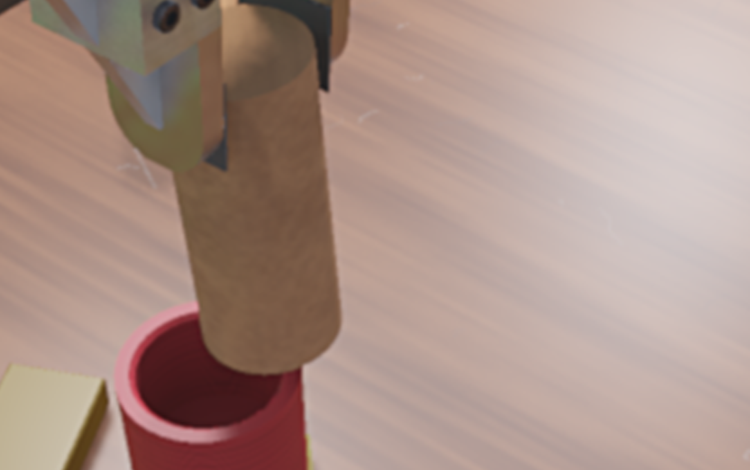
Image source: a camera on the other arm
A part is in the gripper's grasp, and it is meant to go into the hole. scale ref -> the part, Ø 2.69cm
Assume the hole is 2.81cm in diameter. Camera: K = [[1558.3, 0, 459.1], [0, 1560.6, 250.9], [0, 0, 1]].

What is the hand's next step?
Swing the part's rear end 3 deg to the right and 3 deg toward the viewer, pivoting on its lower end. Move the part 1.29 cm to the left and 0.73 cm toward the viewer. Then slide it straight in.
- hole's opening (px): [208, 367]
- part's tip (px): [272, 322]
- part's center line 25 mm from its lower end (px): [258, 225]
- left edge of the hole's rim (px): [133, 376]
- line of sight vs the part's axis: 45 deg
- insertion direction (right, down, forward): [-0.03, 0.71, 0.71]
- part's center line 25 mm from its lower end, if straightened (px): [265, 229]
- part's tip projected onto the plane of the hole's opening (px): [273, 331]
